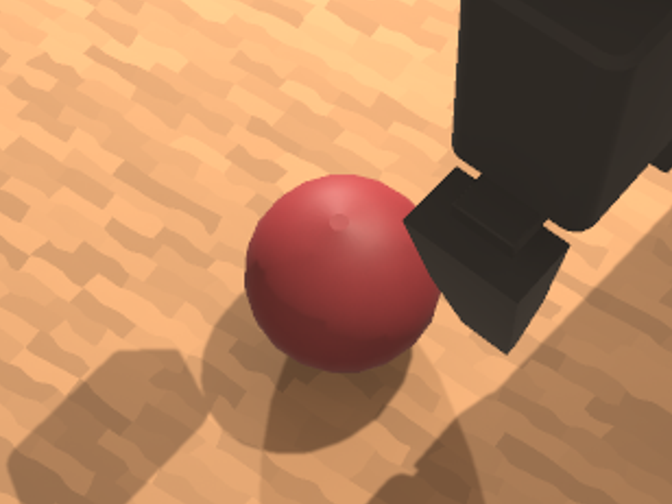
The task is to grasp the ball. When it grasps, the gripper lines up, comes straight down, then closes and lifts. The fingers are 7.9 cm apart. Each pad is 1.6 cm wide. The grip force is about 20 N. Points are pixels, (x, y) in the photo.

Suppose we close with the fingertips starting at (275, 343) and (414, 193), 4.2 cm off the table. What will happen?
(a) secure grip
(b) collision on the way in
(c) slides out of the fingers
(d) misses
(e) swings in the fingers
a
